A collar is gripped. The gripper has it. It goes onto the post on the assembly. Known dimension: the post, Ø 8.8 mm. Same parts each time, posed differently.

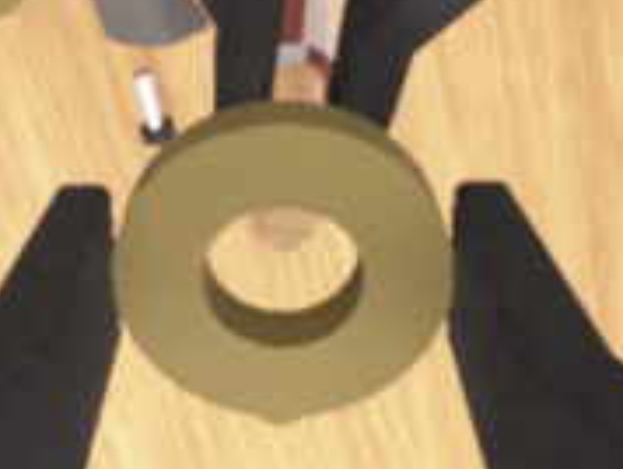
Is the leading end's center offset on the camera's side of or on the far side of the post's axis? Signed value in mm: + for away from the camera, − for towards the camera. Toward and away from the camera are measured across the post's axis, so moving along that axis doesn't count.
-3
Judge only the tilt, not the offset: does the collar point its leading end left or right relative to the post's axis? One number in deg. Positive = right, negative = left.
-3
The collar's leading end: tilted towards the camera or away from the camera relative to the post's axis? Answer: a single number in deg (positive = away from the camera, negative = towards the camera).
+5
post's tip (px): (284, 232)
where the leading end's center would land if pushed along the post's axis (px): (285, 213)

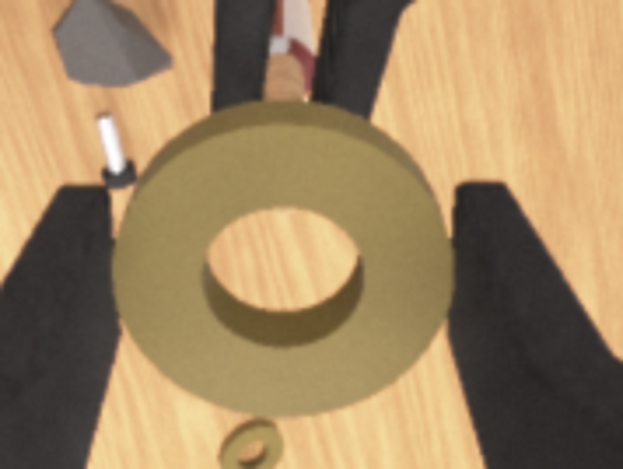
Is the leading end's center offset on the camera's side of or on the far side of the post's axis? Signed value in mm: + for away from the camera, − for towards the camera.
0
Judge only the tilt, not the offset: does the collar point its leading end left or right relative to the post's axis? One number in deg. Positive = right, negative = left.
0
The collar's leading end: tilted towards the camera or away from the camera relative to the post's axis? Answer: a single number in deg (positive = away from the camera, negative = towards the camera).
0
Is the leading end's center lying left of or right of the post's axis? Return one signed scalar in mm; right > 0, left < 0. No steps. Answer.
0
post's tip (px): (282, 192)
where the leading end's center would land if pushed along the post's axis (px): (282, 192)

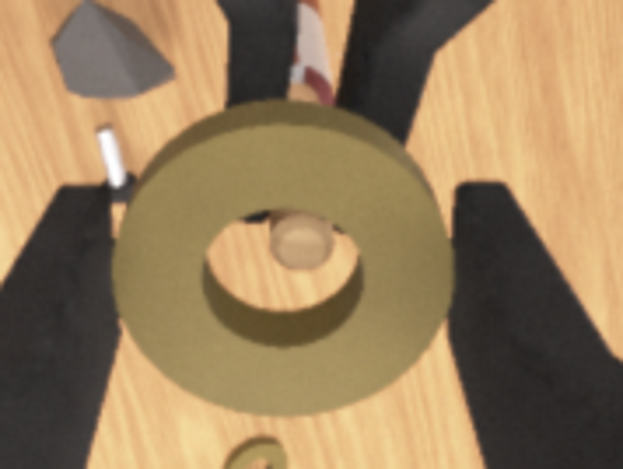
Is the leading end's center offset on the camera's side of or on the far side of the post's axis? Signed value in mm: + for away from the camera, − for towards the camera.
-1
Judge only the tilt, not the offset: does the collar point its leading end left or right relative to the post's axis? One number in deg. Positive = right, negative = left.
0
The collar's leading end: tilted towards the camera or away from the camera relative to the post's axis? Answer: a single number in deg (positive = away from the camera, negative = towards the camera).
0
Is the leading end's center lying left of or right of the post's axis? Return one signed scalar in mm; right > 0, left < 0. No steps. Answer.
-3
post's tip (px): (302, 249)
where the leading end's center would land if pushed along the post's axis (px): (282, 243)

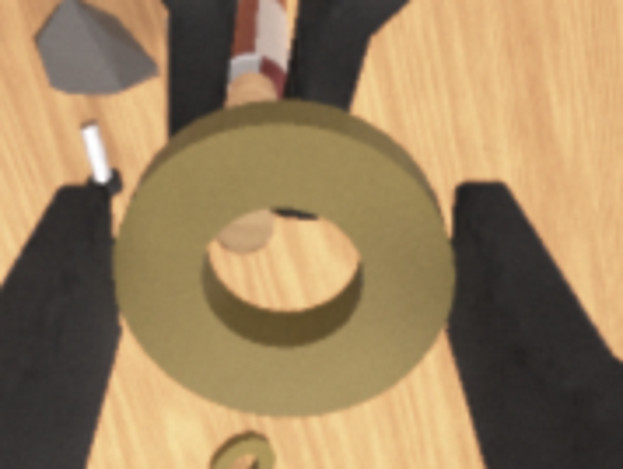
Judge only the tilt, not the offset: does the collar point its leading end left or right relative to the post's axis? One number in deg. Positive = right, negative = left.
+2
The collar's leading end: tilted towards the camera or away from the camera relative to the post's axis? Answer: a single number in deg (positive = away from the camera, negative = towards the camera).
0
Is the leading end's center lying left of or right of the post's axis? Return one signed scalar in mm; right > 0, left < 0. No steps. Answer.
+6
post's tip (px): (242, 231)
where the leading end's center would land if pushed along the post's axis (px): (283, 231)

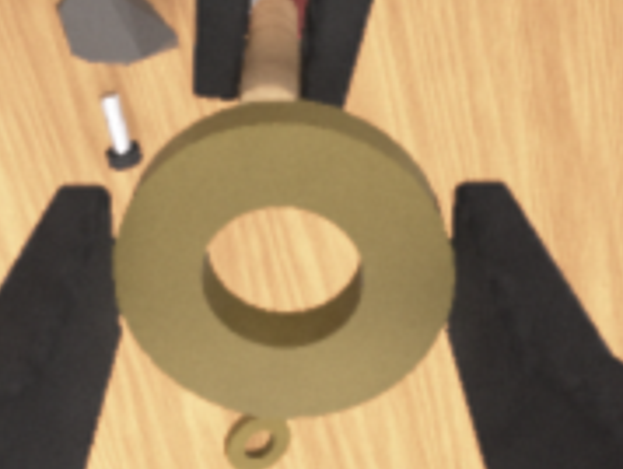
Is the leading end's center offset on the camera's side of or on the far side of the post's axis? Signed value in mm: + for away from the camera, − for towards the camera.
+13
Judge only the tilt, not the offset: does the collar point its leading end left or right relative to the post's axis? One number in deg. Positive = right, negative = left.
+1
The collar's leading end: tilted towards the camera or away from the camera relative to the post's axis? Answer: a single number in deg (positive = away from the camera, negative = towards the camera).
0
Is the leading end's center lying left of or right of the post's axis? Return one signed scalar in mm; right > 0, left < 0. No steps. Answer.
+3
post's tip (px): (267, 118)
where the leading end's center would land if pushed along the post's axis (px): (285, 201)

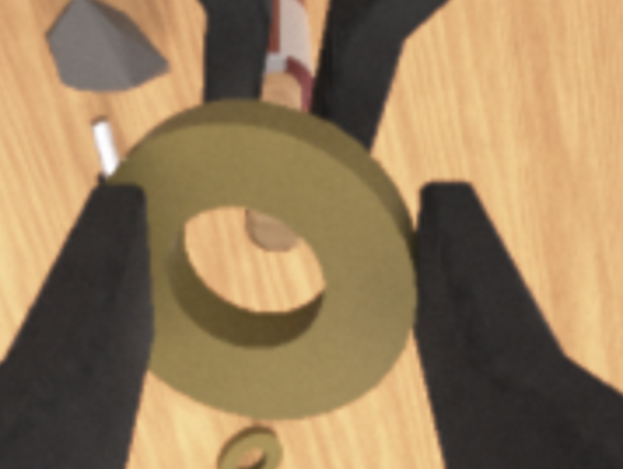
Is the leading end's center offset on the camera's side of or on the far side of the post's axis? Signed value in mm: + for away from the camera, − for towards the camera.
-1
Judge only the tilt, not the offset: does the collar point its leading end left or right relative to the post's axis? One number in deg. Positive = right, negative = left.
+13
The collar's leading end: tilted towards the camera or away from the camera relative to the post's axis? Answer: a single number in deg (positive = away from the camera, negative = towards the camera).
0
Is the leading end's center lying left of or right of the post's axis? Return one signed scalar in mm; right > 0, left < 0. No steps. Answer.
-2
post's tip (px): (277, 230)
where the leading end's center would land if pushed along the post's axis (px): (258, 226)

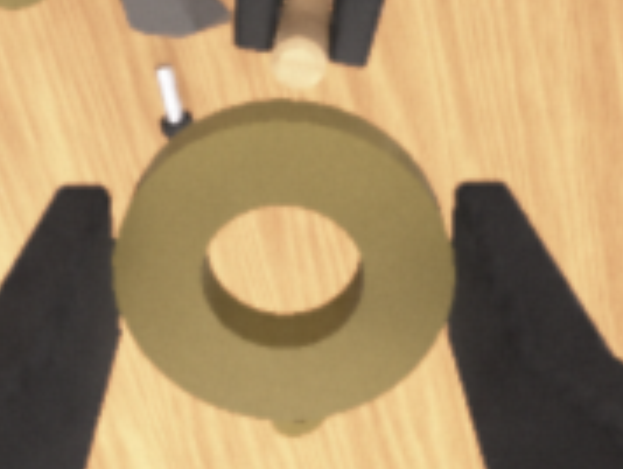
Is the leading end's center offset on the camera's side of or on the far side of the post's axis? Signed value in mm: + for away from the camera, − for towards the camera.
+14
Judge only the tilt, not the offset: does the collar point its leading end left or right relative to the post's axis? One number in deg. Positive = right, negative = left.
-3
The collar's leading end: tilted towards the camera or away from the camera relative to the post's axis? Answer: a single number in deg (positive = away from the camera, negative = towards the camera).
+3
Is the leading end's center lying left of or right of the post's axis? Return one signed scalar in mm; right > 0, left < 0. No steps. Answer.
+2
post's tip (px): (297, 66)
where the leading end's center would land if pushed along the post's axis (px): (297, 147)
